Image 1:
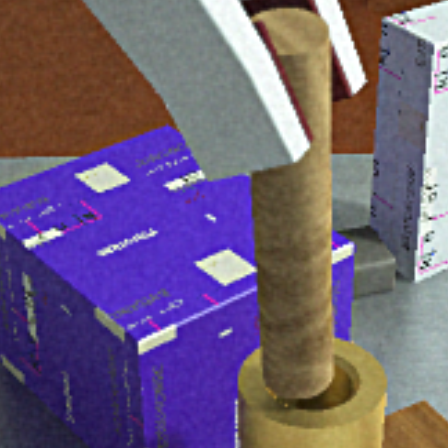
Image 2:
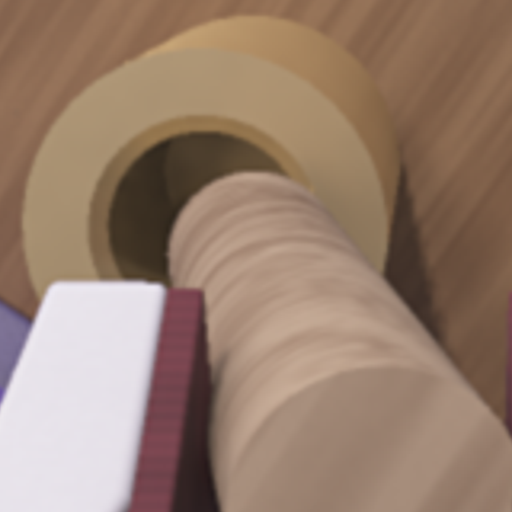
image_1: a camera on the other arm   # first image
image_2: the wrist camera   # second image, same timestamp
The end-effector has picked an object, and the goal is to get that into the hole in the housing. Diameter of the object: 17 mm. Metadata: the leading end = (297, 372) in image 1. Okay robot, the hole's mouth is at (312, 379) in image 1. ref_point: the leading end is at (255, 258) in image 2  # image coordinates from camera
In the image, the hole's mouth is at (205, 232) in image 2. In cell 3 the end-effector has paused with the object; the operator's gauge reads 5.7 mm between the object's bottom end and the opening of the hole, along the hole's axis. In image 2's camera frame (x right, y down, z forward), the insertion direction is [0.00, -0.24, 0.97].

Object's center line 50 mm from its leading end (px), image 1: (291, 216)
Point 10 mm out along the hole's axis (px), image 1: (313, 347)
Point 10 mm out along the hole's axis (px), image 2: (194, 248)
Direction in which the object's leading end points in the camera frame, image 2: [-0.16, -0.22, 0.96]
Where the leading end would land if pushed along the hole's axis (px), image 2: (260, 249)
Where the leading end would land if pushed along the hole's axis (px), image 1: (297, 391)

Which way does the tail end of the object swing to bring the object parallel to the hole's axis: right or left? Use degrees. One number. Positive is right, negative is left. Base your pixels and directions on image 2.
-9

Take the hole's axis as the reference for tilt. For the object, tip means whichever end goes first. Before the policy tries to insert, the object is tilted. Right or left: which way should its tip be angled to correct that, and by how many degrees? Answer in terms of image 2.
Right, 9 degrees

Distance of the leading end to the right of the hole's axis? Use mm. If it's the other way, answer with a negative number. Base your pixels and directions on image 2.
+6

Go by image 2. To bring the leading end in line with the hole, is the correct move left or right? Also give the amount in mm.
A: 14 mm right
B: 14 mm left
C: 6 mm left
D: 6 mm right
C

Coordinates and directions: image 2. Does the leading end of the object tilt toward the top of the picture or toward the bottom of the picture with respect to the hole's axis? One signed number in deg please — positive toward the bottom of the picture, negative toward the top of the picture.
+1

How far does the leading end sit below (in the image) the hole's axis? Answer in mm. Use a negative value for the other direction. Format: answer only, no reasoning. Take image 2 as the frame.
+2

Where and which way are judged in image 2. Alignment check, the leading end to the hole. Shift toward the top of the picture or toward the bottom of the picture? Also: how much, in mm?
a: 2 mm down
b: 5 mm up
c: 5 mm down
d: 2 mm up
d

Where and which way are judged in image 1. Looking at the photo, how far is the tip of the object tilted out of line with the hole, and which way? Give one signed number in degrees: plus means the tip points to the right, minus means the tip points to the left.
2°
